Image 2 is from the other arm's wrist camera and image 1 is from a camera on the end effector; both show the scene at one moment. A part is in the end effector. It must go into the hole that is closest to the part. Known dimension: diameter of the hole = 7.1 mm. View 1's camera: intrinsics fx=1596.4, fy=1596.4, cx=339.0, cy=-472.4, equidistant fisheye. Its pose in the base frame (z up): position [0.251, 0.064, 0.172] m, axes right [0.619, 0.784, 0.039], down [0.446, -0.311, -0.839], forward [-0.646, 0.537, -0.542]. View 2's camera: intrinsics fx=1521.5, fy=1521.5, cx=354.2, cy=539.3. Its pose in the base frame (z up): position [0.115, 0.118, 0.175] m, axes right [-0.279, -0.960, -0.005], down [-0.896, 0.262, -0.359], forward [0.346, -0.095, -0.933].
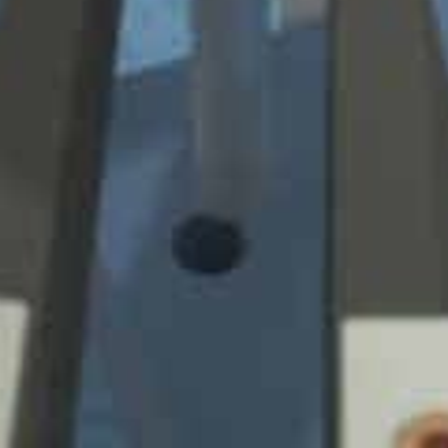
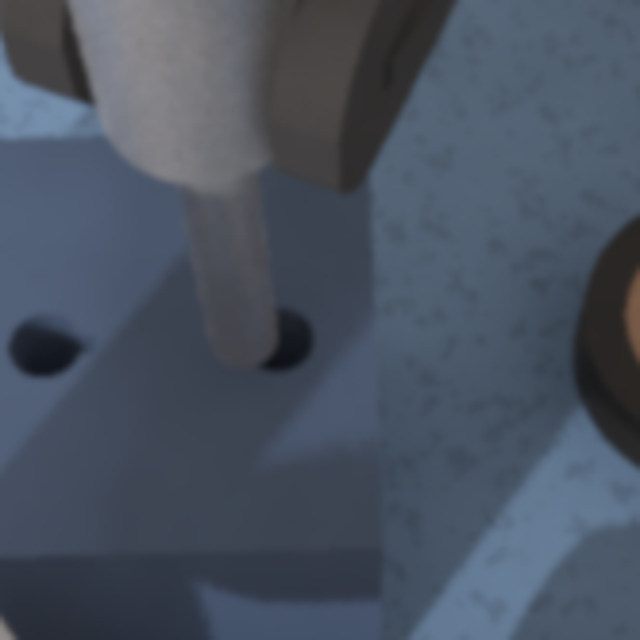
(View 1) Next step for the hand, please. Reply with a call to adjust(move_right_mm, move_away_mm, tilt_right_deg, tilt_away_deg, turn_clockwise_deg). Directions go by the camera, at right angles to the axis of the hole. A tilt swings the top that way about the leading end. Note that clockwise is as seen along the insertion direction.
adjust(-2.2, -2.9, 0, -1, 0)
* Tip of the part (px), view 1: (232, 191)
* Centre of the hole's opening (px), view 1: (209, 243)
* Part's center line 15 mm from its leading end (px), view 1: (230, 93)
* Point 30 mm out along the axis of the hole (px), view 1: (201, 43)
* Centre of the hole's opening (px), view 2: (277, 339)
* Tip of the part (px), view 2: (243, 337)
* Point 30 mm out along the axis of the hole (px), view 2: (257, 154)
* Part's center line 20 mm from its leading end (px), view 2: (223, 220)
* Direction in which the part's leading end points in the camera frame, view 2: [0.01, 0.35, 0.94]
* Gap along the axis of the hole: 0.0043 m
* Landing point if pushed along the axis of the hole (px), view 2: (246, 359)
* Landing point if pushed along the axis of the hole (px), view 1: (232, 216)

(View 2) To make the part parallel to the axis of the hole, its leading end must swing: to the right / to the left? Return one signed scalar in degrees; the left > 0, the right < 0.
0

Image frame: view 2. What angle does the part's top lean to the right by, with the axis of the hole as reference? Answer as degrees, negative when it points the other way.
0
